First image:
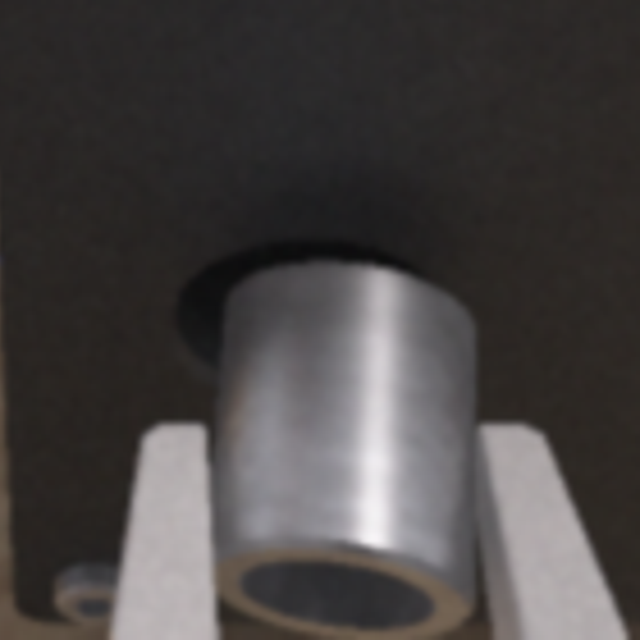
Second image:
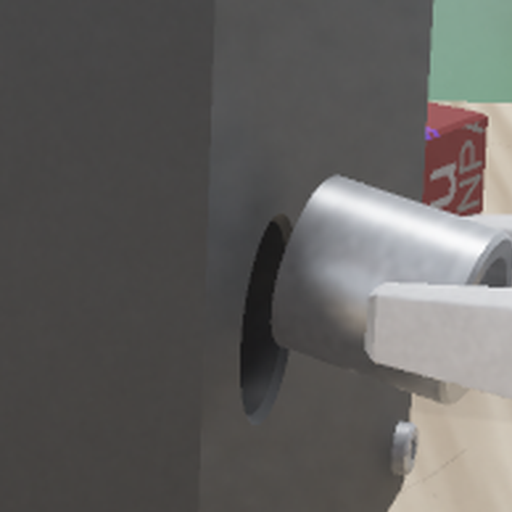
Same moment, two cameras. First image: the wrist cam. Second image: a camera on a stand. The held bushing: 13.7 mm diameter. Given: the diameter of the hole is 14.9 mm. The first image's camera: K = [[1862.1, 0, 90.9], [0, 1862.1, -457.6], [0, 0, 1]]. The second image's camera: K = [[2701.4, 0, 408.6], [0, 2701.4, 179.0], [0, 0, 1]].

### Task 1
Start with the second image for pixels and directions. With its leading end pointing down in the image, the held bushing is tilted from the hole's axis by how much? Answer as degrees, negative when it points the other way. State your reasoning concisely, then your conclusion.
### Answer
Leading end at (311, 261)
10 mm back along its center line: (431, 303)
If it were straight, that would be at (439, 276)
The difference has a component of 27.3 px down in the image
At about 13.31 px/mm, that's 27.3 / 13.31 = 2.1 mm
Its back end leans asin(2.1 / 10) = 12° that way, so its leading end points up in the image
Final answer: -12

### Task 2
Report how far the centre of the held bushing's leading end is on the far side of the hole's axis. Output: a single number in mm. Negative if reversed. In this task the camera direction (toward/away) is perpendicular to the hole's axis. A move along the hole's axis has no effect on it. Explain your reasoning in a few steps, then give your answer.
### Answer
The second image: leading end at (311, 261), hole at (269, 319)
The first image: leading end at (349, 320), hole at (303, 324)
Let g be the gap along the axis, d the offset away from the second image's camera, and s the offset downward in the second image
s ≈ -4.7 mm
In the second image it looks 2.6 mm out along the axis: 0.97 g + 0.24 d = 2.6
In the first image it looks 2.6 mm across the axis (right is positive): 0.9 d - 0.44 s = 2.6
Solving: g = 2.5 mm, d = 0.6 mm
Final answer: 0.6

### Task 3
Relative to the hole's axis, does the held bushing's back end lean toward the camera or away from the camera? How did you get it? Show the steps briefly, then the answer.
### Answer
If it were straight, the held bushing would be seen about 77° from end-on
It's seen about 72° from end-on
Its back end leans 77 - 72 = 5° toward the camera, so its leading end points away from the camera
Final answer: Toward

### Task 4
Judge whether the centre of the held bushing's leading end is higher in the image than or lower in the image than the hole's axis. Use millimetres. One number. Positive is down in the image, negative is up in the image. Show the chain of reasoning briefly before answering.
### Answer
Leading end at (311, 261), hole at (269, 319)
Gap along the axis ≈ 2.5 mm
Pushed straight in, it lands at (278, 257)
Its miss has a component of 62.2 px up in the image
Scale that way ≈ 13.15 px/mm
Offset = 62.2 / 13.15 = 4.7 mm
Final answer: -4.7
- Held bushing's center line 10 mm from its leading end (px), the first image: (340, 510)
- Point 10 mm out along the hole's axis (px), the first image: (320, 493)
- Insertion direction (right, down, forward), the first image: [0.00, -0.57, 0.82]
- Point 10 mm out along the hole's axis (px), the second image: (397, 334)
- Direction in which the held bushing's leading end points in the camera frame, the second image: [-0.91, -0.30, 0.28]
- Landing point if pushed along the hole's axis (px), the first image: (344, 280)

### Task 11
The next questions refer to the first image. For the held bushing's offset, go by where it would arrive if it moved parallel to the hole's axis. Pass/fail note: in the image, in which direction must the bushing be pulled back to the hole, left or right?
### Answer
Left

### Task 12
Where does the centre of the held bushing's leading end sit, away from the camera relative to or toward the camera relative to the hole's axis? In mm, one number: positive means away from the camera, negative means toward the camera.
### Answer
-4.0
